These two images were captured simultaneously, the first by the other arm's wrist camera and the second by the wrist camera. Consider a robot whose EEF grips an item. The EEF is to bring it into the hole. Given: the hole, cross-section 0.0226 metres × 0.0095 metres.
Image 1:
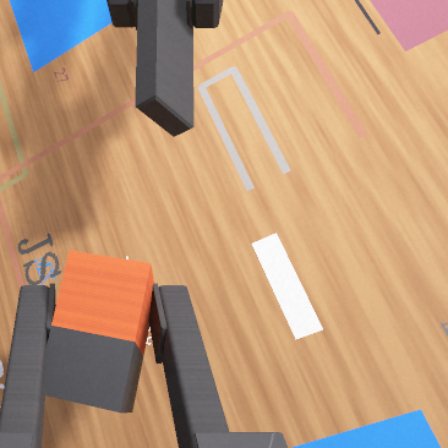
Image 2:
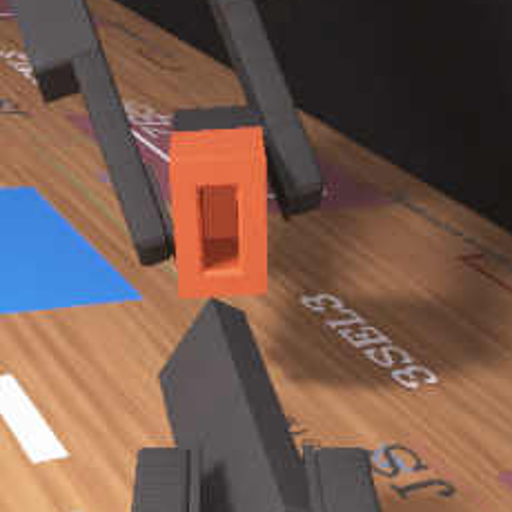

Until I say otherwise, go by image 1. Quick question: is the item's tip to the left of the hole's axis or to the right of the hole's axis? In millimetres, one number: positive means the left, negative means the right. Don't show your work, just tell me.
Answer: -5.0
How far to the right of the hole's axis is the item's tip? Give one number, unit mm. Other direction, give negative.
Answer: +5.0
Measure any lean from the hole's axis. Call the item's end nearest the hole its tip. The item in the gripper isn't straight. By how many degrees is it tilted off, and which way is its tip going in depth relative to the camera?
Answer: 6°, tip toward the camera
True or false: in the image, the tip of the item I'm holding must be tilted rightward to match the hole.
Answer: False
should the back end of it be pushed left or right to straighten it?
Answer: right
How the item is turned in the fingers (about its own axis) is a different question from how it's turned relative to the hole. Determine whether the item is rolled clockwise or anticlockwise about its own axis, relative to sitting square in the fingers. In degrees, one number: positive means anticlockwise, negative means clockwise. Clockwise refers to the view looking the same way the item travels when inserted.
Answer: -32
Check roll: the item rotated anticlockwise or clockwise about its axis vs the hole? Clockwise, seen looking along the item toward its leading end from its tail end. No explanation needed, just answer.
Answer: clockwise
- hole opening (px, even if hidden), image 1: (116,274)
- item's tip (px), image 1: (165,119)
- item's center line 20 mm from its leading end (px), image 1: (165,69)
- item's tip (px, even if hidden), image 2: (199,341)
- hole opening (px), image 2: (220,231)
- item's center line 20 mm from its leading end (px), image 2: (217,399)
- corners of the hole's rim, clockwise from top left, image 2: (199,189), (237,187), (240,270), (204,272)
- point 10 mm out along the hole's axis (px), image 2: (220,248)
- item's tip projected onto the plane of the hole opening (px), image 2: (201,232)
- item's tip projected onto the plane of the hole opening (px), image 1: (132,276)
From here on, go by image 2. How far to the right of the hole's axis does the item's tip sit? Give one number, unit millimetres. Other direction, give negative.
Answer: -5.0
